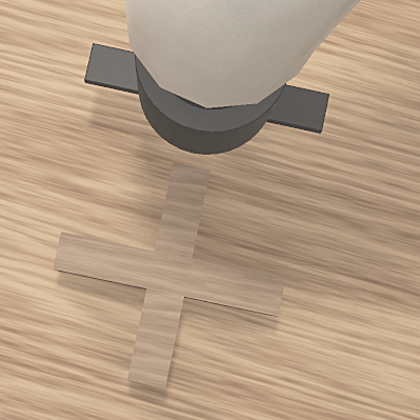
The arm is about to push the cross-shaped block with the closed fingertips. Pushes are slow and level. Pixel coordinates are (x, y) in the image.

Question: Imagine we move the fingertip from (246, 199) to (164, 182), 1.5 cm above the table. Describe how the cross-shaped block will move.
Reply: It slides, and turns counterclockwise by about 25° (seen from above).
